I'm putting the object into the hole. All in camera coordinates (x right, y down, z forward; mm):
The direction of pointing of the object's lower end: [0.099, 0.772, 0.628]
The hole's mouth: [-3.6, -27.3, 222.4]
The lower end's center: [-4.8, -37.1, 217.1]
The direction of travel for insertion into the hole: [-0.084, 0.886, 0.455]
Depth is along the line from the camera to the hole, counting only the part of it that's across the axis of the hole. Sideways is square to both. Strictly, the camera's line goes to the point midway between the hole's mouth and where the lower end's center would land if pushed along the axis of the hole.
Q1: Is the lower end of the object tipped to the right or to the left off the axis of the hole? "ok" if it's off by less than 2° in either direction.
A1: Right

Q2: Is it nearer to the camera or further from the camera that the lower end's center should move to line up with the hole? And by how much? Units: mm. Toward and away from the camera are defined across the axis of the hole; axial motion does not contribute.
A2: Further, 0.3 mm

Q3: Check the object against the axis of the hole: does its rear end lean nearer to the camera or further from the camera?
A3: Nearer

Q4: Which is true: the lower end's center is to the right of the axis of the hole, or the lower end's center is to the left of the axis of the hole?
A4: Left
